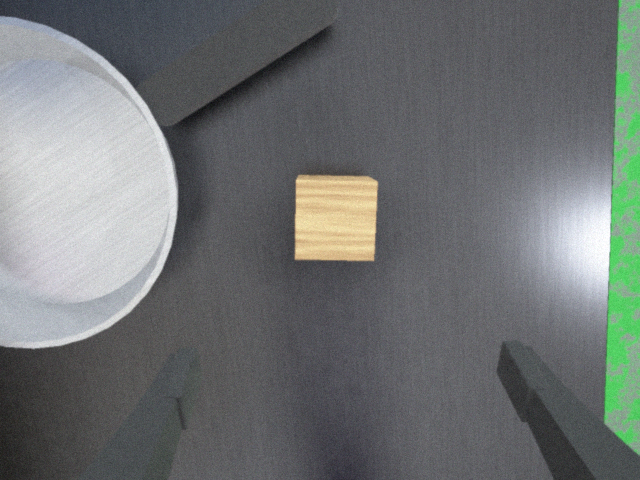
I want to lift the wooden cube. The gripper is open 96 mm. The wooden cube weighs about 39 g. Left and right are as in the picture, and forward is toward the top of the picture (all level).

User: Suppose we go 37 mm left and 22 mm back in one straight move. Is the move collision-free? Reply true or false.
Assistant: true
